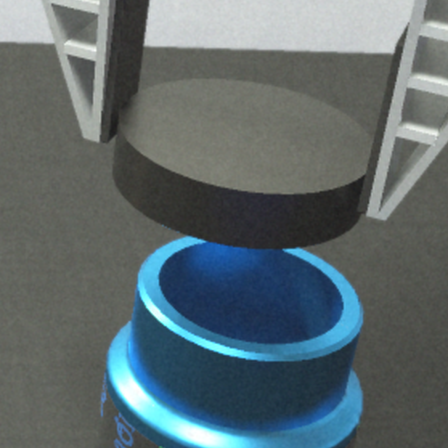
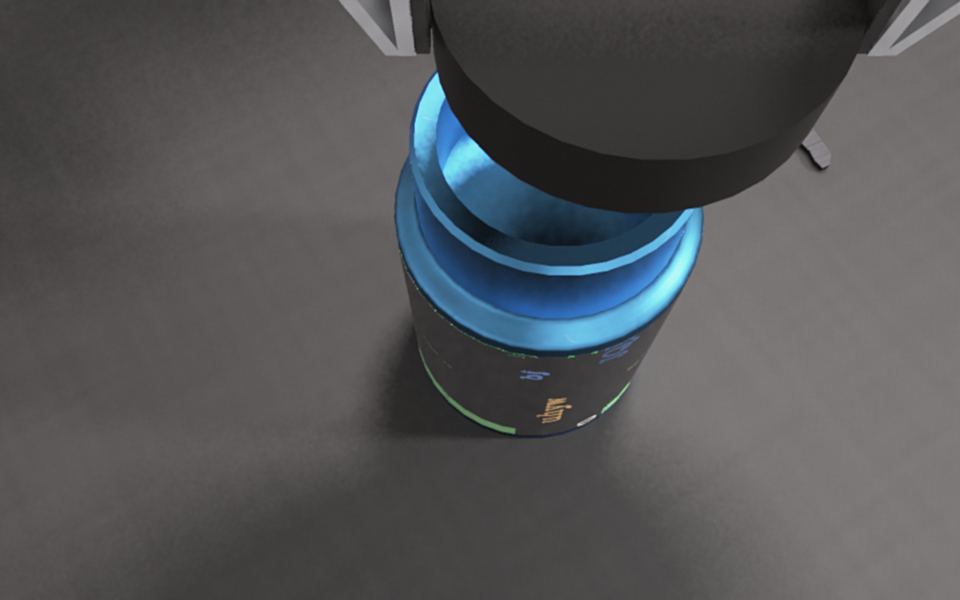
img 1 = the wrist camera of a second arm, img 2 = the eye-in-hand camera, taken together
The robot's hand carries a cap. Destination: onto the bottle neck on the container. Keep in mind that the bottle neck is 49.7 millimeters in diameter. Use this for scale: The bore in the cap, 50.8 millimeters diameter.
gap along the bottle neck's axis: 24 mm
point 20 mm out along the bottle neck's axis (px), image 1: [265, 210]
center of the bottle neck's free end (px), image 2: [559, 134]
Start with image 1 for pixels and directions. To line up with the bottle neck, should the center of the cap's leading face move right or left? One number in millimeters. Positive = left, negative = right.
-7
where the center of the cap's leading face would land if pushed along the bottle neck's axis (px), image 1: [219, 277]
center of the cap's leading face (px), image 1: [236, 184]
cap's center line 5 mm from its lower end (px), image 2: [635, 16]
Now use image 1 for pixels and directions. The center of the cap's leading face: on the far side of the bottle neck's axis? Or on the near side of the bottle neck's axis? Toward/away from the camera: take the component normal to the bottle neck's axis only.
far side
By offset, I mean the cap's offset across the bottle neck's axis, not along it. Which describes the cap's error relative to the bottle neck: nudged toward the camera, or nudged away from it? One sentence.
It's nudged away from the camera.
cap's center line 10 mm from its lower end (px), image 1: [243, 142]
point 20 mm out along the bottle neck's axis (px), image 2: [572, 54]
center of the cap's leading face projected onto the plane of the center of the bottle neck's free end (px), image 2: [605, 139]
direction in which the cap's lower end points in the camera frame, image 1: [-0.08, 0.88, 0.47]
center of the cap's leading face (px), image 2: [629, 42]
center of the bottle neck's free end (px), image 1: [250, 289]
